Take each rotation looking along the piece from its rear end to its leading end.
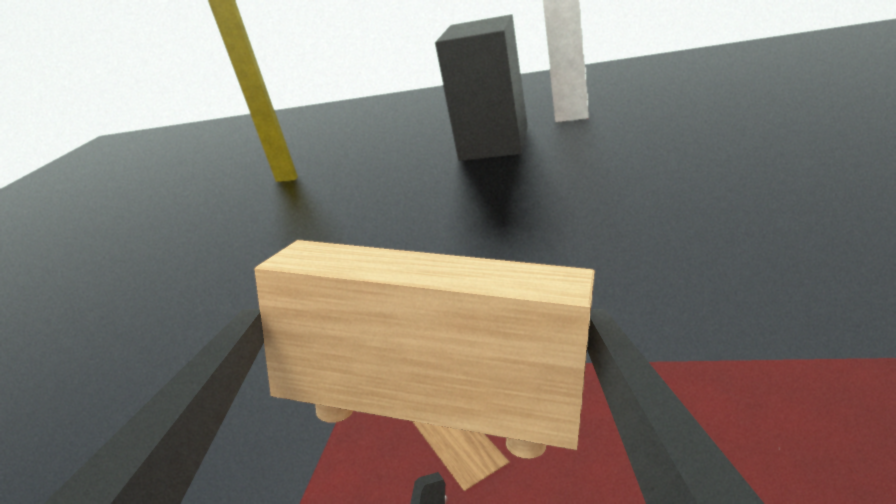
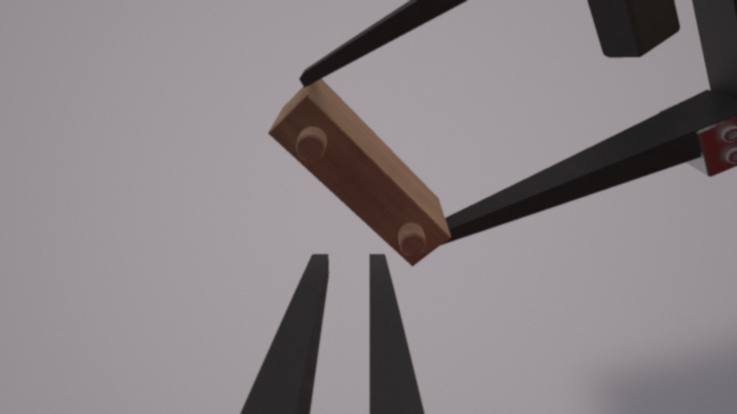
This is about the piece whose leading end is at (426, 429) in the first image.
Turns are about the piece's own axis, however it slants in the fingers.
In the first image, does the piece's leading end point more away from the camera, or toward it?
Away
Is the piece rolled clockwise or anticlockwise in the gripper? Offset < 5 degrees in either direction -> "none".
Clockwise
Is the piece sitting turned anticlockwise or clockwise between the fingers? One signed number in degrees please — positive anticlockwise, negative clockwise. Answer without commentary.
-16
